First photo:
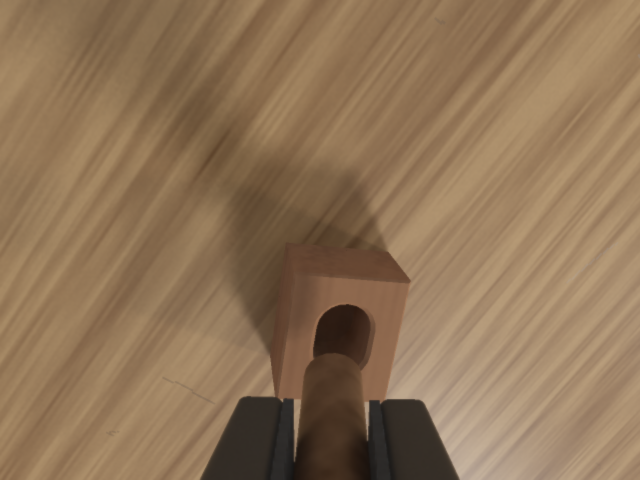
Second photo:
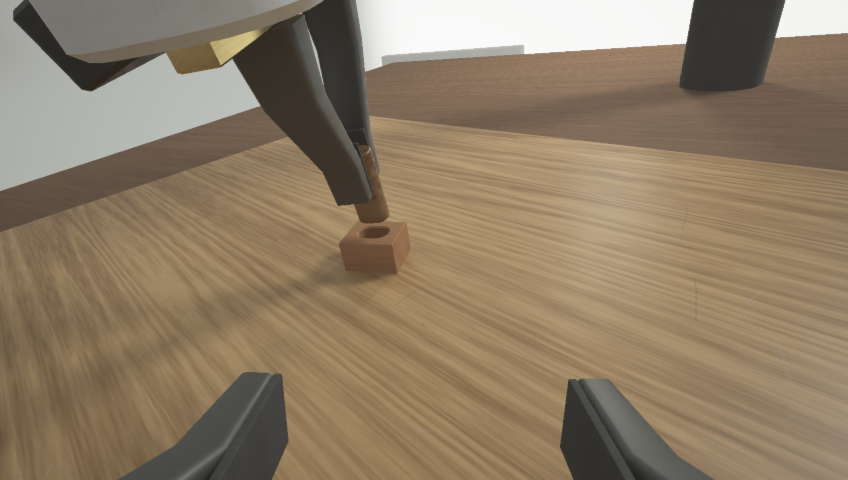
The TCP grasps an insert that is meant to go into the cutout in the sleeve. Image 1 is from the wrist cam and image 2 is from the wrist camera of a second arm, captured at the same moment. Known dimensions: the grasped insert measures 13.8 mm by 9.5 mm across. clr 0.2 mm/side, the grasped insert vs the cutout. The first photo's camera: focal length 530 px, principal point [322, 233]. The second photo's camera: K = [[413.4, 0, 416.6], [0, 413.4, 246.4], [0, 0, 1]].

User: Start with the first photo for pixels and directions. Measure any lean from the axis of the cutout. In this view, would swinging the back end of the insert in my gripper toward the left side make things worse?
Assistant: Yes

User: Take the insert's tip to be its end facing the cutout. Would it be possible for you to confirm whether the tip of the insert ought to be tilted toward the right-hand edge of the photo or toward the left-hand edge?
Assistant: It ought to be tilted toward the left-hand edge.

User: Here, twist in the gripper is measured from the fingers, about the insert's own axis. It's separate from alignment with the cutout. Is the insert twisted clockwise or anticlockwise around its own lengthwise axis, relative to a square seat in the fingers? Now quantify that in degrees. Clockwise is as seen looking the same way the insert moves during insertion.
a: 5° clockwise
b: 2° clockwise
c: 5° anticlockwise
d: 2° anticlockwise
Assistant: a

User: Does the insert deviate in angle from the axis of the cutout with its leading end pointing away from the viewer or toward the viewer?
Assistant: Away

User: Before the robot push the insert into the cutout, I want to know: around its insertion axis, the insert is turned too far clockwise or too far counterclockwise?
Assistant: Too far counterclockwise

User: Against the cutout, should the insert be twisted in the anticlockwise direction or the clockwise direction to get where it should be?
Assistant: clockwise

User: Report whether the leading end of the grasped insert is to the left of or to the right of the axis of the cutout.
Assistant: Left

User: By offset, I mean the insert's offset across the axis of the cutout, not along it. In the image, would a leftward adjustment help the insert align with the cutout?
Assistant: No

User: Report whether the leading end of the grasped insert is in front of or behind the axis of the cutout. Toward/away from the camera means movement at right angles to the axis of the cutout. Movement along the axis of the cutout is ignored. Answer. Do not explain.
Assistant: Behind

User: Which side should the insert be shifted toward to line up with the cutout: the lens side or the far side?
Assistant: the lens side

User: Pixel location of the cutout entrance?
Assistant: [342, 342]

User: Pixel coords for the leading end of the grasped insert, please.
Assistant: [331, 389]

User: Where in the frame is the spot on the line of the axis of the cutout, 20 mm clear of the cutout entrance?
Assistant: [369, 413]

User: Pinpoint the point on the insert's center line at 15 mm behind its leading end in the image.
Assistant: [330, 451]

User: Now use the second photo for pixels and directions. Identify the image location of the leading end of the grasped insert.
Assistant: [374, 217]

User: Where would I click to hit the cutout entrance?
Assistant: [373, 231]

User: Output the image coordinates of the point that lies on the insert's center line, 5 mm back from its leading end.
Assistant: [371, 207]

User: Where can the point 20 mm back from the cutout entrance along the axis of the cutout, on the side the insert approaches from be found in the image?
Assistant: [364, 191]

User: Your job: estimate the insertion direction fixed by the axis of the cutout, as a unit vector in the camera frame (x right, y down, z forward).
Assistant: [0.13, 0.85, 0.51]

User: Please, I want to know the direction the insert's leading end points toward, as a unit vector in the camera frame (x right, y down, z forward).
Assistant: [0.19, 0.74, 0.64]

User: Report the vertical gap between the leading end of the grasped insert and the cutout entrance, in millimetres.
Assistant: 9.2

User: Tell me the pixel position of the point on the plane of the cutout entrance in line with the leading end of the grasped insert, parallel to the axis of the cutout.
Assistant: [378, 235]

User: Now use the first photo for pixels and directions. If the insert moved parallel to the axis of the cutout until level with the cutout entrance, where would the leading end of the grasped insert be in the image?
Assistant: [322, 358]
